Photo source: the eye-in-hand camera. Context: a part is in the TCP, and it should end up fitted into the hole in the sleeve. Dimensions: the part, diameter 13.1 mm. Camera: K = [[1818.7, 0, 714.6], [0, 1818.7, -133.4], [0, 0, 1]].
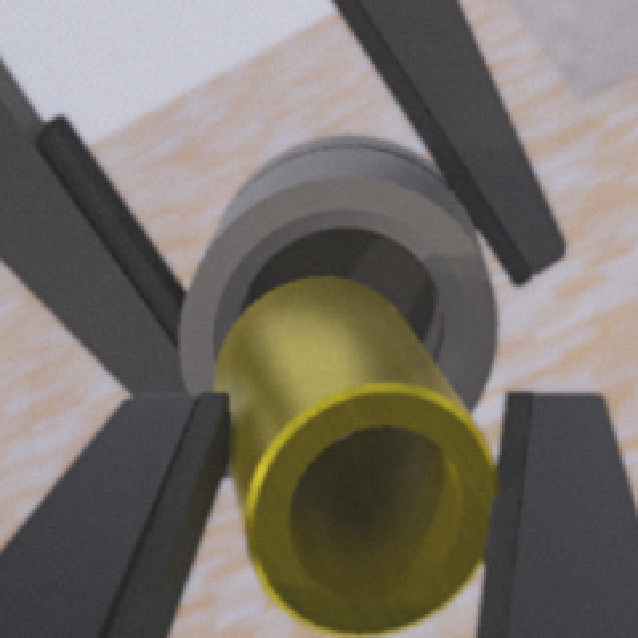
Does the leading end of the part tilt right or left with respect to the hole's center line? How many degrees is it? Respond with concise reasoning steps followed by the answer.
Leading end at (317, 377)
20 mm back along its center line: (358, 470)
If it were straight, that would be at (305, 473)
The difference has a component of 52.4 px right
At about 18.7 px/mm, that's 52.4 / 18.7 = 2.8 mm
Its back end leans asin(2.8 / 20) = 8° that way, so its leading end points left
=> 8 degrees left
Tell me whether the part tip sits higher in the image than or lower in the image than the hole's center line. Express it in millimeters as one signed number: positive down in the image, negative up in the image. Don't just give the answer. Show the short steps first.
Leading end at (317, 377), hole at (341, 333)
Gap along the axis ≈ 6.4 mm
Pushed straight in, it lands at (320, 353)
Its miss has a component of 18.3 px down in the image
Scale that way ≈ 14.57 px/mm
Offset = 18.3 / 14.57 = 1.3 mm
=> +1.3
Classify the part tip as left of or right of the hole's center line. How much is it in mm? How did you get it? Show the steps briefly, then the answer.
Leading end at (317, 377), hole at (341, 333)
Gap along the axis ≈ 6.4 mm
Pushed straight in, it lands at (320, 353)
Its miss has a component of 21.1 px left
Scale that way ≈ 14.85 px/mm
Offset = 21.1 / 14.85 = 1.4 mm
=> 1.4 mm left
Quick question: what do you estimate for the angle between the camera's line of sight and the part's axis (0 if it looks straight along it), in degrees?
16
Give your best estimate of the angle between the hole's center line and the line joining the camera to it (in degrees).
13
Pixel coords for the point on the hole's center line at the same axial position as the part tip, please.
(339, 357)
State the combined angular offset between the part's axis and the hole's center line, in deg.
8
